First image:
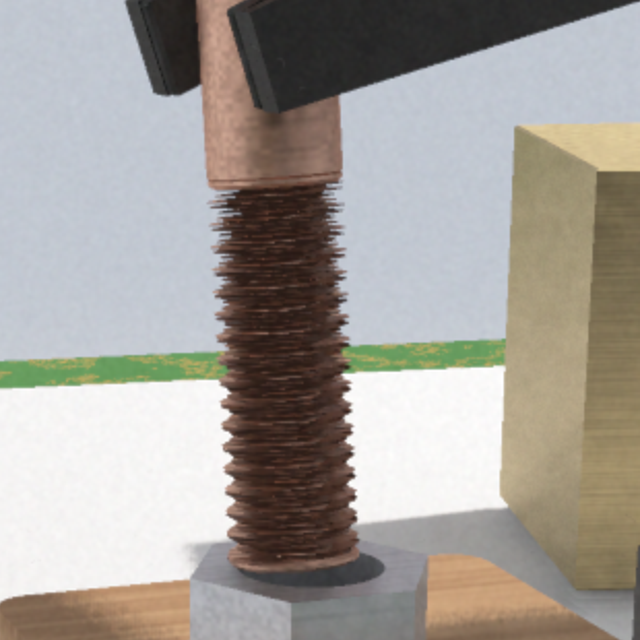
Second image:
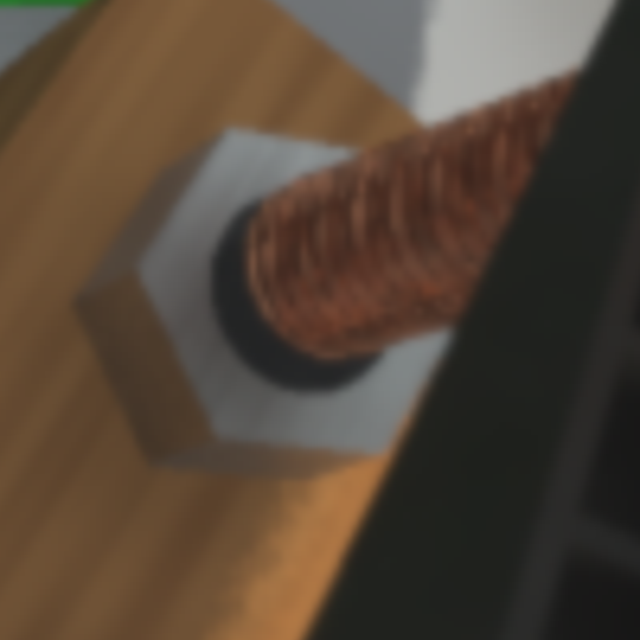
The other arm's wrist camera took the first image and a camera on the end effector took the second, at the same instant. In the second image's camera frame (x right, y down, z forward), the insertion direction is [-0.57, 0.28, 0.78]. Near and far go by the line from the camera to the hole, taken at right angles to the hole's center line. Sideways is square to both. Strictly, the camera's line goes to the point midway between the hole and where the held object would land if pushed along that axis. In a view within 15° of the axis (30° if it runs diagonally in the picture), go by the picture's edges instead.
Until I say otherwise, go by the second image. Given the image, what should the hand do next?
Swing the grasped screw's back end 4° up in the image and 4° toward the camera, pivoting on its tip. Shift the grasped screw 1 mm down in the image and 2 mm toward the camera. Then push it straight in.

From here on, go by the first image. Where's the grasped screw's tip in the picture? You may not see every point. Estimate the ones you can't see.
[294, 560]

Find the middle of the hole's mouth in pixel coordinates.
[310, 566]

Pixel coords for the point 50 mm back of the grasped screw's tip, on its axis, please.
[272, 128]

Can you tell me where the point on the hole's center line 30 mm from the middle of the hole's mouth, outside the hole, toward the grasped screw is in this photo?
[315, 314]

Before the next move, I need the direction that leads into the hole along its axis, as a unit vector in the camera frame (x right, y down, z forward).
[0.01, 0.95, 0.31]

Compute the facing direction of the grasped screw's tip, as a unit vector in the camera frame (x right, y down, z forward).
[0.07, 0.97, 0.22]

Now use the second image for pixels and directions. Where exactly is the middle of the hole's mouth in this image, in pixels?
[305, 291]

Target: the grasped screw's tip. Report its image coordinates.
[322, 268]

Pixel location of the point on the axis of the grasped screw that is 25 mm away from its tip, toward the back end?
[504, 205]

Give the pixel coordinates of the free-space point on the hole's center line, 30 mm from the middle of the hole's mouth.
[492, 200]

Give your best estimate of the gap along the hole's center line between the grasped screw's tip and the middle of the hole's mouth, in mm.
1 mm

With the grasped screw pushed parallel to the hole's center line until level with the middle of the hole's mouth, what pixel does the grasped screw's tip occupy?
[317, 271]

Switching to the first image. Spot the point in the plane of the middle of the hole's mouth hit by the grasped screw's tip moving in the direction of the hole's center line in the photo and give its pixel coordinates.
[293, 568]

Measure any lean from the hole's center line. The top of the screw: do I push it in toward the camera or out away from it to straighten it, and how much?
In toward the camera, 5 degrees

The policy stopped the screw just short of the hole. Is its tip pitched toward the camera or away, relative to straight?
Its tip is pitched toward the camera.
